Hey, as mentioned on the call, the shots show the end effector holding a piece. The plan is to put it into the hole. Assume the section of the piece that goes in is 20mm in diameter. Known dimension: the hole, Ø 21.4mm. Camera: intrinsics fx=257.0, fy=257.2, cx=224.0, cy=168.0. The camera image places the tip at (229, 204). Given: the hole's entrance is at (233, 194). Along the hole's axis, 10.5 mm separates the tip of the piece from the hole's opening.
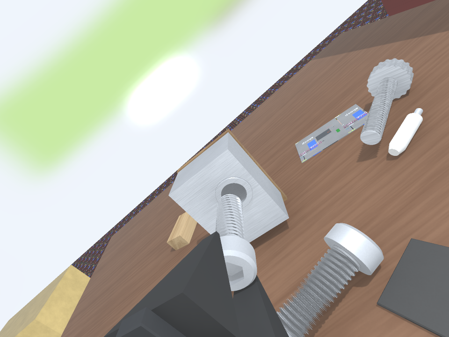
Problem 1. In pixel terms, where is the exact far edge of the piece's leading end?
(229, 213)
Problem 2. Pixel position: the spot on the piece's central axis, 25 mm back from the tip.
(229, 223)
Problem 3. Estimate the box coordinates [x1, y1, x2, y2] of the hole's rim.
[221, 183, 246, 205]
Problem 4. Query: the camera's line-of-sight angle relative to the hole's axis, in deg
31.1
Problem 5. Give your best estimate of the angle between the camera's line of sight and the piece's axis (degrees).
33.3
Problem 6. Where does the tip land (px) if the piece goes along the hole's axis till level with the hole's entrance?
(229, 197)
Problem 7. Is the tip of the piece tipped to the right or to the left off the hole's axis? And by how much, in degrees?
0.0°
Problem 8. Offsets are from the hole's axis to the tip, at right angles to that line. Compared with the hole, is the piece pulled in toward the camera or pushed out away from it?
Pushed out
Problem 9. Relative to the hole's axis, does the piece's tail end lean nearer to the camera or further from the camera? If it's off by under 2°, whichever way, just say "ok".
ok
